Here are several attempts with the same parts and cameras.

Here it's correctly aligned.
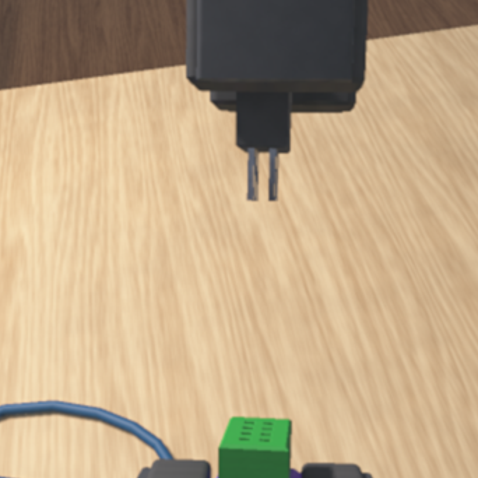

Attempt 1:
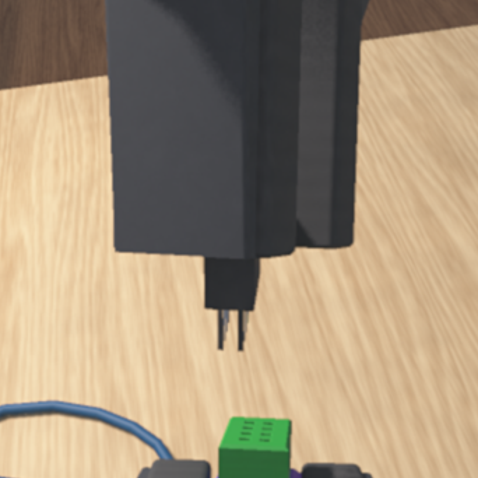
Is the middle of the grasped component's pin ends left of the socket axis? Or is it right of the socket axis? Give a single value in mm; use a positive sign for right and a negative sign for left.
-3

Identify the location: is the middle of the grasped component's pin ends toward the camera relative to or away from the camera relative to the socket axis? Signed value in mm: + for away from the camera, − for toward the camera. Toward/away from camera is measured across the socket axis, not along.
3

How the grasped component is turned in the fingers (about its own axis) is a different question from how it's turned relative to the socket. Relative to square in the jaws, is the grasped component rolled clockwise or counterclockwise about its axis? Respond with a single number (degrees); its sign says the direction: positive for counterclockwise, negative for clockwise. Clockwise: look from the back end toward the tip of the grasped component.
21

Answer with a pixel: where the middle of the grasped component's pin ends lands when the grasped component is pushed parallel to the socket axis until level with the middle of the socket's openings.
[231, 424]

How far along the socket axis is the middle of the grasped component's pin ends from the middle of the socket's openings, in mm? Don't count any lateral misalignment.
12 mm

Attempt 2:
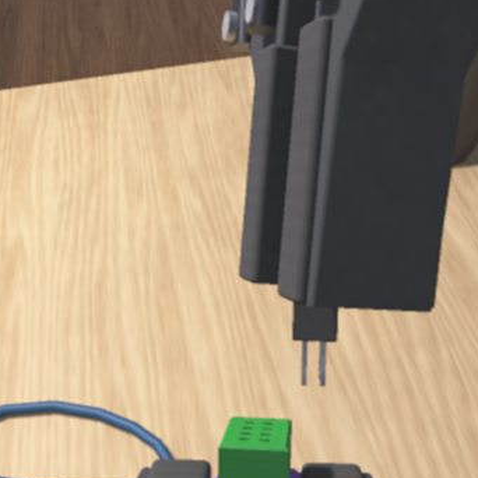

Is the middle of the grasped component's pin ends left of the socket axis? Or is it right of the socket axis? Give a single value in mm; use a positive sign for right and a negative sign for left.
7

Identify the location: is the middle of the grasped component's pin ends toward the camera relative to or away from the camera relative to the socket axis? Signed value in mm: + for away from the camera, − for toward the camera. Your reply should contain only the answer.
11

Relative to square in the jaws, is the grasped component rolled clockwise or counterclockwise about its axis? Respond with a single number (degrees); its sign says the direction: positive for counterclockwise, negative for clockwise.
-19

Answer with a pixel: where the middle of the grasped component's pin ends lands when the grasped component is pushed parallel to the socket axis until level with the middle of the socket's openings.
[311, 410]

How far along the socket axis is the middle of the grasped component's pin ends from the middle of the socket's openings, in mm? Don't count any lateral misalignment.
4 mm

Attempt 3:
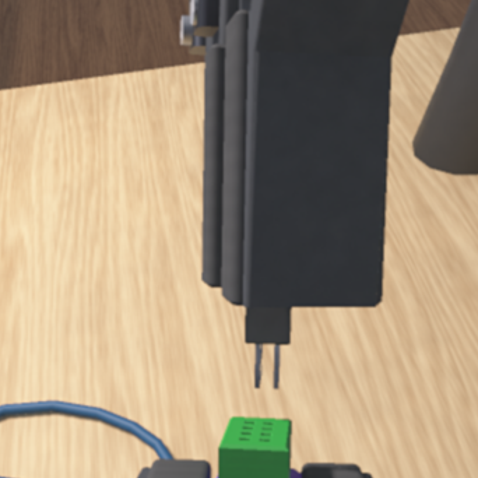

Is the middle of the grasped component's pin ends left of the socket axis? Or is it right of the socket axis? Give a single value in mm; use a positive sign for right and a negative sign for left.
1

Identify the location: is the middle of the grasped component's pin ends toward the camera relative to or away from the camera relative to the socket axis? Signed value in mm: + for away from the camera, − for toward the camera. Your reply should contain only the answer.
9

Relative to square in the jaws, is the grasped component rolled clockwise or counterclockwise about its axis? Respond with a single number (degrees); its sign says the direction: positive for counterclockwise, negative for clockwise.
-13

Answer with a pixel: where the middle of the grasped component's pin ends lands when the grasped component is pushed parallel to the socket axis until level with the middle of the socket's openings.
[266, 412]

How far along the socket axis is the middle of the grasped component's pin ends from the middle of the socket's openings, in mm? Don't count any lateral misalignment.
4 mm

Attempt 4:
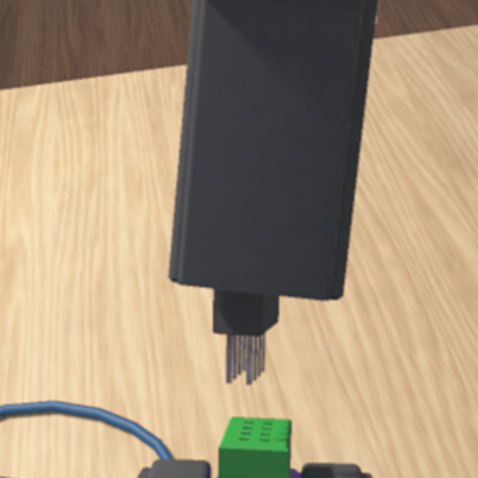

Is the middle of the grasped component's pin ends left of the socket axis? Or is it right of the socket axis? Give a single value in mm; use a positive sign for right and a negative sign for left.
-2

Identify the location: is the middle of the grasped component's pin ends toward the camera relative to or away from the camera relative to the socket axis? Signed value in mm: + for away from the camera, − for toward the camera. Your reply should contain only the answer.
-1

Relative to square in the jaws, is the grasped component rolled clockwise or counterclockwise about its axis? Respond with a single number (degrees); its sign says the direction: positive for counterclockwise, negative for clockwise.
-8

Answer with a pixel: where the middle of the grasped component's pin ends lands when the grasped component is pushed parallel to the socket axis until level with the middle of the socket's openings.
[244, 432]

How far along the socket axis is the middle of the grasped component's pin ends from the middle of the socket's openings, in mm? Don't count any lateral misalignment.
7 mm

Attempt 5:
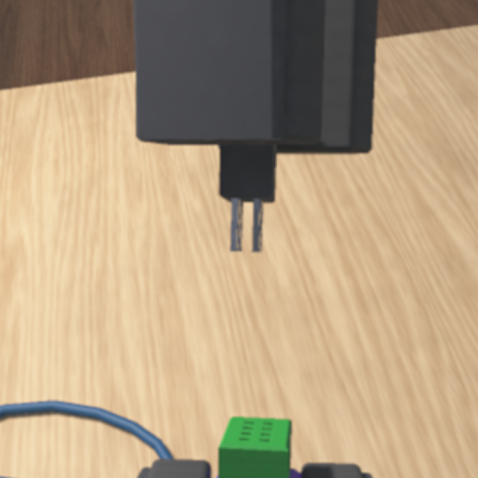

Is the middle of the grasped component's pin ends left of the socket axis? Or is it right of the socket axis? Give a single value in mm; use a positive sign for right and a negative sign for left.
-2

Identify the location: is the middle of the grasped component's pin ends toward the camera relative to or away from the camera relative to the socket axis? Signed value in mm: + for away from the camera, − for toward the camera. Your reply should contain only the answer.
-3

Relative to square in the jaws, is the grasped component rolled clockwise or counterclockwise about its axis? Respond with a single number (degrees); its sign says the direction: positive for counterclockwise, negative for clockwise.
20

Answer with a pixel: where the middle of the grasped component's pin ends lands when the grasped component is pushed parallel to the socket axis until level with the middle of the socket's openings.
[242, 437]

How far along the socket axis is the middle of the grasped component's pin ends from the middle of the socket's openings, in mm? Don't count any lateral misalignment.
23 mm

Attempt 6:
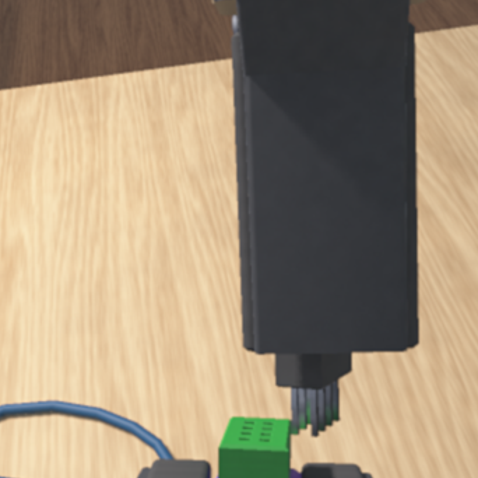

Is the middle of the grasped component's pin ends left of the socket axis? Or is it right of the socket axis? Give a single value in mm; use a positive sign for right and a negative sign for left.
8

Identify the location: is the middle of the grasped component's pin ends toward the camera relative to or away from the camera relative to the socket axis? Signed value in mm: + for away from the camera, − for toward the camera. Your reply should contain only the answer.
0

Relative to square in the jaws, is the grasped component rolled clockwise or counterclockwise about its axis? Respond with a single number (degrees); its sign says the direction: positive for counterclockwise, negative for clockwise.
-21

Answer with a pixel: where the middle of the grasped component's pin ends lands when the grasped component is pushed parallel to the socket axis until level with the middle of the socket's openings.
[316, 433]

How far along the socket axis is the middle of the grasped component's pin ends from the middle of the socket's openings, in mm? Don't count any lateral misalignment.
1 mm

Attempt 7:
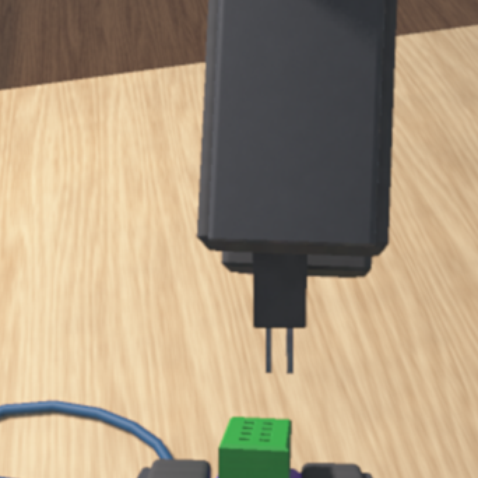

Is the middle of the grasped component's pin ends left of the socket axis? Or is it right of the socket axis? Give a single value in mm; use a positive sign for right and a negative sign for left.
2

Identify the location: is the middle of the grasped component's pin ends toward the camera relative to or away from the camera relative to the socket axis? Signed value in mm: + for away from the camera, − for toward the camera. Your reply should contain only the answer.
-3

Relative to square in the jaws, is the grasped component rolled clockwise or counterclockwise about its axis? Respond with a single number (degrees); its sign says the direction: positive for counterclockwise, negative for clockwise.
3

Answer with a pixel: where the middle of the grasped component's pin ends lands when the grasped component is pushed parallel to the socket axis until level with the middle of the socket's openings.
[276, 438]

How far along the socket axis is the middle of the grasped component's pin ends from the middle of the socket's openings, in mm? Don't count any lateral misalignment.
10 mm
